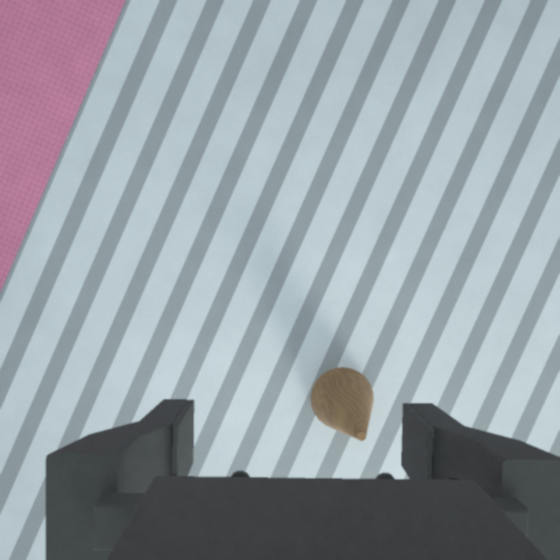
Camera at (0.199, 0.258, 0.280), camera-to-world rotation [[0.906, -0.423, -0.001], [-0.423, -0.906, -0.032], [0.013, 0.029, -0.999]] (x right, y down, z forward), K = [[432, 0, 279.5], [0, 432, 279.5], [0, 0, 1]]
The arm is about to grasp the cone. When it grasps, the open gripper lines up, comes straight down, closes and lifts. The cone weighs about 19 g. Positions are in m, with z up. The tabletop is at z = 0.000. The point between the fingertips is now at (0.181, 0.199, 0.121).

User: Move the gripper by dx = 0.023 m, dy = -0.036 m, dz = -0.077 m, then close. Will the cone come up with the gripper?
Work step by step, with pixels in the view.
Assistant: Open fingertips: (286, 419) and (425, 421)
Their height above the table: 0.044 m
Way in: clear.
The fingers overlap it by 0.019 m from their tips.
Width at the pads: 0.015 m
Once gripped, the pads press on it about 15° from head-on.
Weight: about 19 g
Center of mass: (346, 407), 0.000 m horizontally from the middle of where it's gripped
The pads can hold that.
Answer: Yes

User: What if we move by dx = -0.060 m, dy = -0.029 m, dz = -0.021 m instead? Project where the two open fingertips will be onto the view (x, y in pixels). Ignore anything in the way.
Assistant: (103, 534) and (286, 536)

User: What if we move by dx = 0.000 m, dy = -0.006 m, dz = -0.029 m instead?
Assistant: (212, 417) and (387, 420)
